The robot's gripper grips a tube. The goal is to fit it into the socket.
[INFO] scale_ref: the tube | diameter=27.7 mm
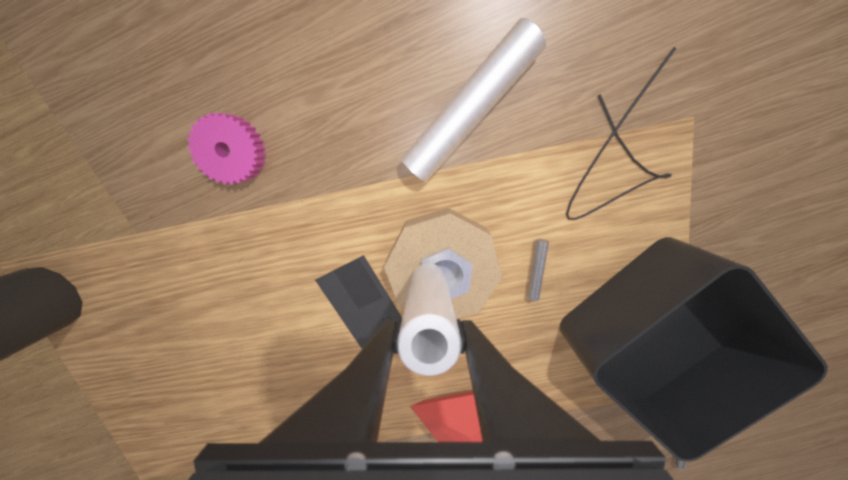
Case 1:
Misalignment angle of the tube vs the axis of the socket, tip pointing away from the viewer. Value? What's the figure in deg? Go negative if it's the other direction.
11

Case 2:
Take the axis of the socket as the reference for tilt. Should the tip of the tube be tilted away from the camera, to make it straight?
No

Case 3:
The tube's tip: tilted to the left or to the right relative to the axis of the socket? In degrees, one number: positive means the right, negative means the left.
-1

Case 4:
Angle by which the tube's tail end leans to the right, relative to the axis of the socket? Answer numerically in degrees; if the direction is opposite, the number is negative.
1

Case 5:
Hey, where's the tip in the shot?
(428, 279)

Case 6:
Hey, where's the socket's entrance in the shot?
(445, 276)

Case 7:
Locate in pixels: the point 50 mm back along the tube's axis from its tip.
(428, 296)

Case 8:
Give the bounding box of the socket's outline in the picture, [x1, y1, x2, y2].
[427, 259, 463, 292]

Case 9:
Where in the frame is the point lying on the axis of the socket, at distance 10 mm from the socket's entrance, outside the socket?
(446, 281)

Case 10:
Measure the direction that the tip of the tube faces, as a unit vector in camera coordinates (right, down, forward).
[-0.01, -0.13, 0.99]

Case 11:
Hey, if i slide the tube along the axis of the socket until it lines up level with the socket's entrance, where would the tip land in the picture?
(428, 277)

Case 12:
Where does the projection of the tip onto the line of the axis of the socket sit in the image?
(445, 278)
